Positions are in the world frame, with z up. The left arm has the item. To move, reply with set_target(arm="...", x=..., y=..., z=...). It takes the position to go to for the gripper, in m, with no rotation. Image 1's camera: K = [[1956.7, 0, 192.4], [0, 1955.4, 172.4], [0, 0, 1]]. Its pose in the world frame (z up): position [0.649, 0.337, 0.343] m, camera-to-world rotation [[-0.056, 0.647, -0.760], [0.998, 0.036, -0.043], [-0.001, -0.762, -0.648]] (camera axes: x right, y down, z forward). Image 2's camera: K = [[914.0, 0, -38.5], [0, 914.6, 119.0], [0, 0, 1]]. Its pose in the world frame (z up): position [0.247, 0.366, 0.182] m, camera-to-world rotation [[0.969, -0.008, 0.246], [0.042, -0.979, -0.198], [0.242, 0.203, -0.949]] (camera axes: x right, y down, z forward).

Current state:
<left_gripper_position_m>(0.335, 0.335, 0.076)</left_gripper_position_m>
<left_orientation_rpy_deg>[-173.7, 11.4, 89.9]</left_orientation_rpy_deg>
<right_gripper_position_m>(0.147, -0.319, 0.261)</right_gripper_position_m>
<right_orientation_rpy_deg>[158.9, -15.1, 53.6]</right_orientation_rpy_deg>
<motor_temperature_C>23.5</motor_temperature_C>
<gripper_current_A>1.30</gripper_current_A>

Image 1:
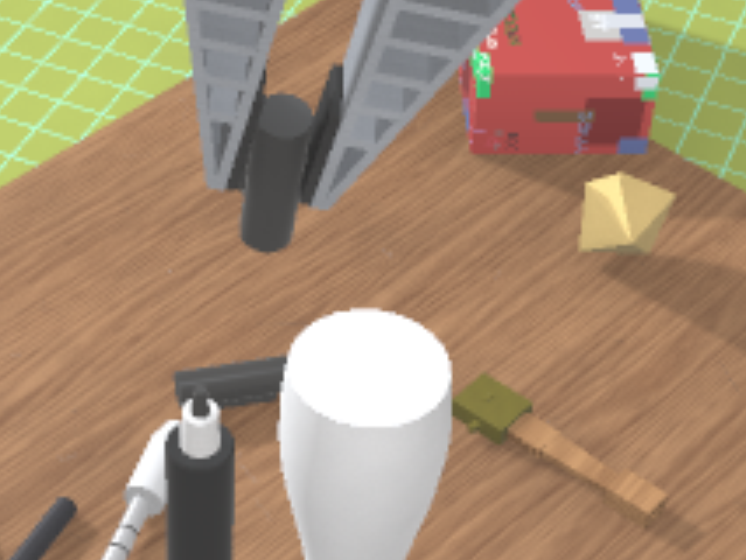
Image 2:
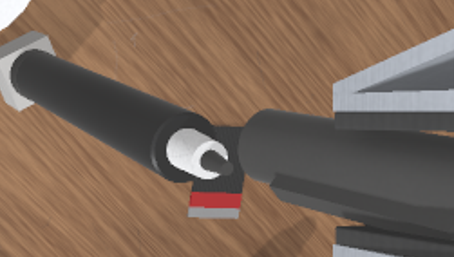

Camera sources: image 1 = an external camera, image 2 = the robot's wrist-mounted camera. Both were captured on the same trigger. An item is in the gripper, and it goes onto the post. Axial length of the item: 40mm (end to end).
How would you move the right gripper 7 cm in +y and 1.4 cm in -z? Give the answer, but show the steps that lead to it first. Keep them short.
Now at (0.147, -0.319, 0.261)
Move by (0.000, 0.070, -0.014)
x: 0.147 + 0.000 = 0.147
y: -0.319 + 0.070 = -0.249
z: 0.261 - 0.014 = 0.247
Answer: set_target(arm="right", x=0.147, y=-0.249, z=0.247)
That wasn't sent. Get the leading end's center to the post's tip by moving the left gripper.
set_target(arm="left", x=0.350, y=0.321, z=0.041)
